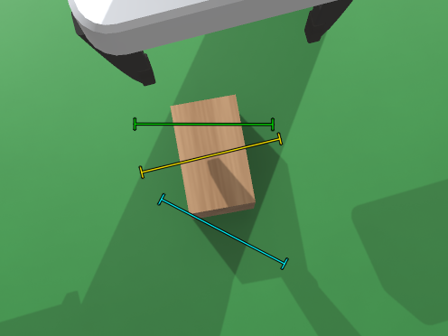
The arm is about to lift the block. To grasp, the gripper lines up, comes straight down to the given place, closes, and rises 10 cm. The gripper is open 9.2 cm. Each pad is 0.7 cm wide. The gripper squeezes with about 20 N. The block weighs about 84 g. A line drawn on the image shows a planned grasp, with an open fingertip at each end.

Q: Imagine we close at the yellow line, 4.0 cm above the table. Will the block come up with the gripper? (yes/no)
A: yes
